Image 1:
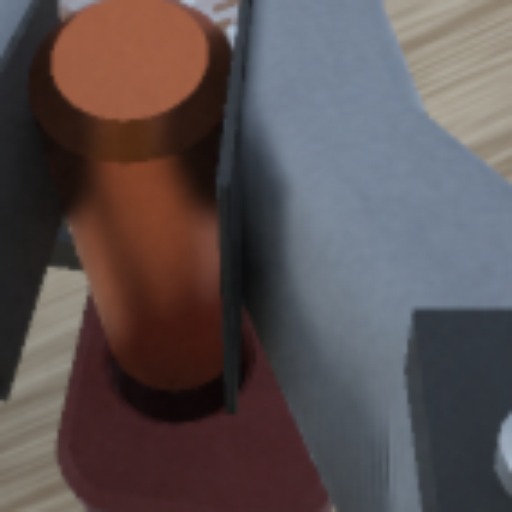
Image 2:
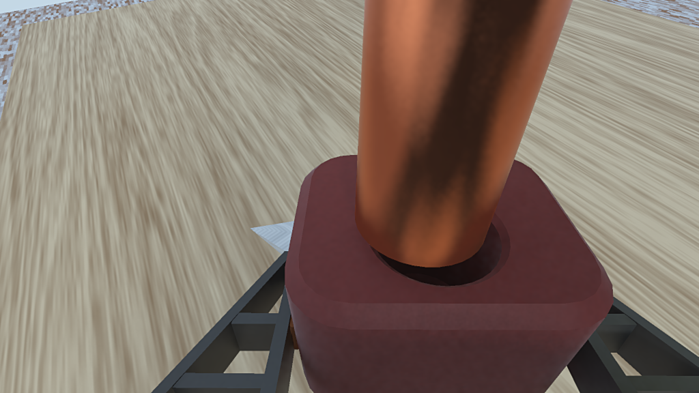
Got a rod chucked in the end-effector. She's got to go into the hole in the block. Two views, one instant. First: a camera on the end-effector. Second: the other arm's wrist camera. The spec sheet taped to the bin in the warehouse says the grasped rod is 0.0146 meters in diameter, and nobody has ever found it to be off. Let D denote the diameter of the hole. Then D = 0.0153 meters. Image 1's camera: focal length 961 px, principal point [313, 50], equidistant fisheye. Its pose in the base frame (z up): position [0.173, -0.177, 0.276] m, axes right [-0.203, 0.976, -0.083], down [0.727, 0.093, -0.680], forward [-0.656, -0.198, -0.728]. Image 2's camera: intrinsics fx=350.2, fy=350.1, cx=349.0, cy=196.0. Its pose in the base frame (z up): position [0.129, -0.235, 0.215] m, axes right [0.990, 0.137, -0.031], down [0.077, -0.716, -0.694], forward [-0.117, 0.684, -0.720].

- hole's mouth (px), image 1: [178, 355]
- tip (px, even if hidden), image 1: [176, 333]
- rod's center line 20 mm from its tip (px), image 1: [161, 251]
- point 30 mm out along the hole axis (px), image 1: [147, 210]
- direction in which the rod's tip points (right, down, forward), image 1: [-0.05, 0.63, 0.77]
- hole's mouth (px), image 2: [435, 229]
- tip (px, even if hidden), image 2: [416, 230]
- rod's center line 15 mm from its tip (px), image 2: [440, 110]
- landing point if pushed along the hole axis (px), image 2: [416, 232]
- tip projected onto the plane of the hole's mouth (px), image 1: [176, 335]
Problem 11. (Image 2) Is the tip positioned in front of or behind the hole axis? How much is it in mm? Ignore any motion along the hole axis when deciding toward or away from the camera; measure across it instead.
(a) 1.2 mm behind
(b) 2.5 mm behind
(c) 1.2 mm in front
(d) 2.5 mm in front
c
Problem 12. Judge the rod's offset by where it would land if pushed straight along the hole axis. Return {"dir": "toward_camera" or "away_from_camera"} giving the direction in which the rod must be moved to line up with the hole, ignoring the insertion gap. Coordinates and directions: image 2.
{"dir": "away_from_camera"}
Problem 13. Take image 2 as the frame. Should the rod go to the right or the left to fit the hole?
It should go to the right.
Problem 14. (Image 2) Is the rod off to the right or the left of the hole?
It's off to the left.
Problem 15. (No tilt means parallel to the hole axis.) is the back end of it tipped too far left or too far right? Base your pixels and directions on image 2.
right
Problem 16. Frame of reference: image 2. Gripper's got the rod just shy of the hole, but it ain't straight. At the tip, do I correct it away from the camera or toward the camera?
Away
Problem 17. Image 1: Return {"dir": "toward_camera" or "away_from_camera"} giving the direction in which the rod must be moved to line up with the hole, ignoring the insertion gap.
{"dir": "toward_camera"}
